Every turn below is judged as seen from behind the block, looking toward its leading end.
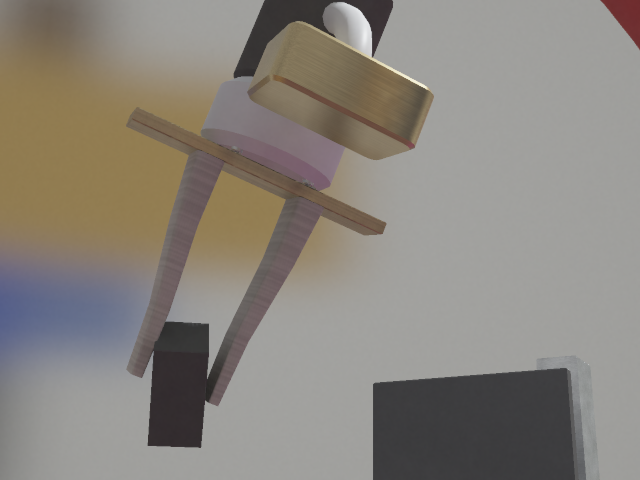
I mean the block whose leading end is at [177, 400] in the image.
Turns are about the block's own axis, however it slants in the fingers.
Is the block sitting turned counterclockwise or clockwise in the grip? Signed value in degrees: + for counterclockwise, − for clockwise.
-21
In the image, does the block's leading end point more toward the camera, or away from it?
toward
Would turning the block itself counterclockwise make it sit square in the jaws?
yes
